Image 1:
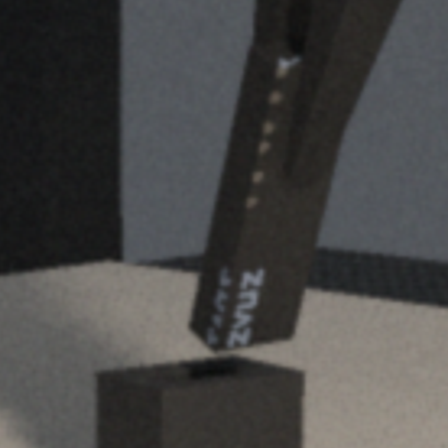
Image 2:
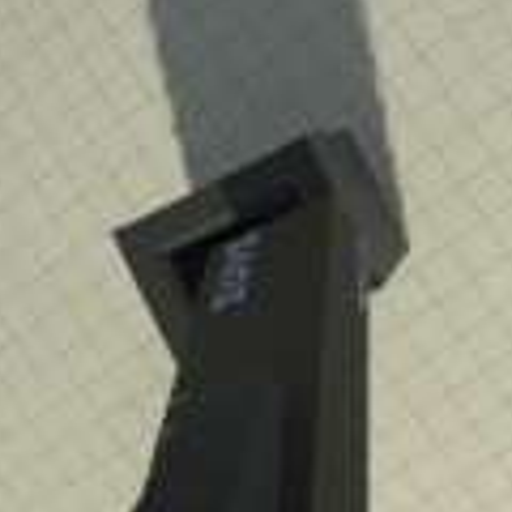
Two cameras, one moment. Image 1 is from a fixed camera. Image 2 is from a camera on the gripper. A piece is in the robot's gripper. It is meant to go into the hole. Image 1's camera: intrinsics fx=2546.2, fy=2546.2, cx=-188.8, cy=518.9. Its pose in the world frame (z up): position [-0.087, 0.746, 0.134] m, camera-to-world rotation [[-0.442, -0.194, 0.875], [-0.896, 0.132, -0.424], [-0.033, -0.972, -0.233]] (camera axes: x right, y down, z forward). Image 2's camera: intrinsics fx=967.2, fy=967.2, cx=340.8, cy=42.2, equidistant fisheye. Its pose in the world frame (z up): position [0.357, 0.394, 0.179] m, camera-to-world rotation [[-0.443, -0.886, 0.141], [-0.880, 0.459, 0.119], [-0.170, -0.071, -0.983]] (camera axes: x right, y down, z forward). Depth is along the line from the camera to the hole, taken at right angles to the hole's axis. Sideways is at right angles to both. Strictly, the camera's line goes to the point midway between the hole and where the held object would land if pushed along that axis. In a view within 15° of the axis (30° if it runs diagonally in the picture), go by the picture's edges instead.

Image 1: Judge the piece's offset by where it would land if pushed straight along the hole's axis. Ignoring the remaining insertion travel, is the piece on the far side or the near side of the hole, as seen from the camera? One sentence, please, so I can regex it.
It is on the far side.

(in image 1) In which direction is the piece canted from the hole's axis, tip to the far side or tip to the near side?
Far side

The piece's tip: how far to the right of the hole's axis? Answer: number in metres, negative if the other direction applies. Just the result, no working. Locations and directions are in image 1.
0.0086

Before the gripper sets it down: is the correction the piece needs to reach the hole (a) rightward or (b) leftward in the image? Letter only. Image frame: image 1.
b

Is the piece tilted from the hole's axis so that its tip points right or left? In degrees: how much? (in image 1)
Left, 10.7°
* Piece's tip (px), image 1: [240, 334]
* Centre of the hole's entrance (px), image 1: [199, 371]
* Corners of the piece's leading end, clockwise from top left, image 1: [187, 329], [266, 315], [293, 340], [213, 354]
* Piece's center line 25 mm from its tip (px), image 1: [264, 231]
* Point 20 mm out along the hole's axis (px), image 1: [199, 277]
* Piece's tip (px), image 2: [289, 248]
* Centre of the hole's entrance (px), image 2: [241, 260]
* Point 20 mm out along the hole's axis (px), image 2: [201, 281]
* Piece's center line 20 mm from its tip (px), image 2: [278, 326]
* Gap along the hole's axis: 0.0070 m
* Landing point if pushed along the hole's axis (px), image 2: [300, 242]
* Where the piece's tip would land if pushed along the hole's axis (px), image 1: [240, 367]

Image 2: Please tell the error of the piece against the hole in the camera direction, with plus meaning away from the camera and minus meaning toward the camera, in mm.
-9.4 mm

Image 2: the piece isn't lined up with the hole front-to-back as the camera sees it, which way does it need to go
back, away from the camera
